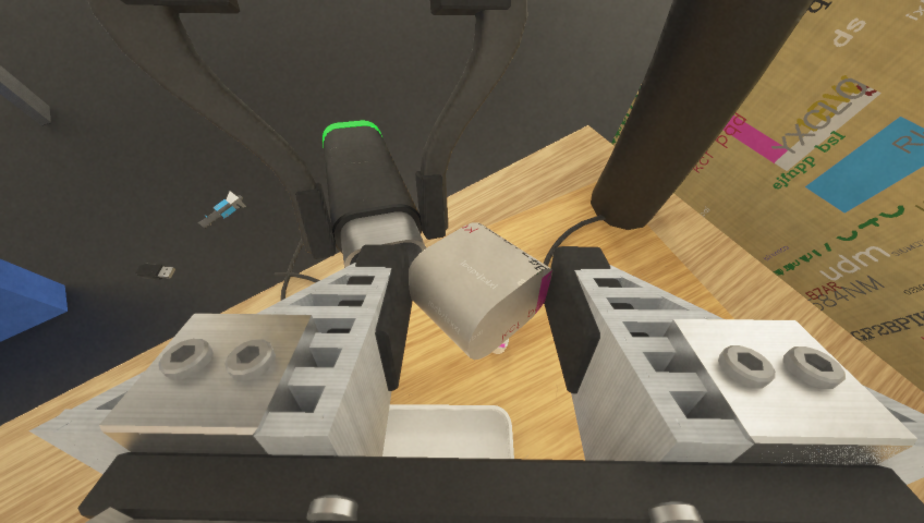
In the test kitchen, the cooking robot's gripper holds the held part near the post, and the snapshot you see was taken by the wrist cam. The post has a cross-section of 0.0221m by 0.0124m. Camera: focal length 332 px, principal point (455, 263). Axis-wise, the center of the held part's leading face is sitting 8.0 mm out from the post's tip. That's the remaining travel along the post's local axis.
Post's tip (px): (387, 262)
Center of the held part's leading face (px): (448, 261)
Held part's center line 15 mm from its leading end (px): (490, 294)
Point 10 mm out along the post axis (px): (394, 287)
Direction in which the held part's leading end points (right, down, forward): [-0.65, -0.51, 0.56]
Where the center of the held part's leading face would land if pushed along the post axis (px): (439, 243)

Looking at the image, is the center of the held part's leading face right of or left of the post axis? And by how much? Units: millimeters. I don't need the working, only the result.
14.7 mm right

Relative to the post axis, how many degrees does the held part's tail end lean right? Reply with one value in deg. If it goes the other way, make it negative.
+20.9

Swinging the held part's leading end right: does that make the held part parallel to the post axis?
Yes

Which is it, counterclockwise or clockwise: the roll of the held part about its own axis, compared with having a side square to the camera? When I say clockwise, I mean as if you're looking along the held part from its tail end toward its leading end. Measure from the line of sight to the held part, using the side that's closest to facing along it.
Clockwise

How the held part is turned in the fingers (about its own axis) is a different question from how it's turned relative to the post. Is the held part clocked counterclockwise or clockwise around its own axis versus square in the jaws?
Counterclockwise

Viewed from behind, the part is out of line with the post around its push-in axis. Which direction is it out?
Counterclockwise

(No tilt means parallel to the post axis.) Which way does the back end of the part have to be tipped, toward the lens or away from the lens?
Toward the lens

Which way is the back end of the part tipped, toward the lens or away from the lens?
Away from the lens
